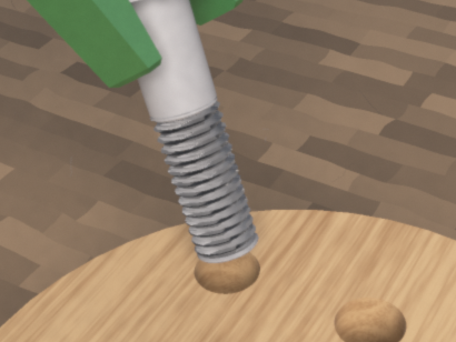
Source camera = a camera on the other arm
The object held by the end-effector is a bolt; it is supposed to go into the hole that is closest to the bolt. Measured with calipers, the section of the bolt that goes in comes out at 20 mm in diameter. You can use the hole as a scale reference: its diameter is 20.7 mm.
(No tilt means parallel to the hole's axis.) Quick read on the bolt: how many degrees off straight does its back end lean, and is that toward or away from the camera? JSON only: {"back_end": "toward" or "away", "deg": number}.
{"back_end": "away", "deg": 19}
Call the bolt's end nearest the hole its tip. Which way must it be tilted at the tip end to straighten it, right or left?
left
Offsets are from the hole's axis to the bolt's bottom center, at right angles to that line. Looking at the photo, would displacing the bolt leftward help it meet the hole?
Yes
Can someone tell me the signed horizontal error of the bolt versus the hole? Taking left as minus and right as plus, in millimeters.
+0.9 mm
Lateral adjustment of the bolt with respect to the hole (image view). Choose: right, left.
Left
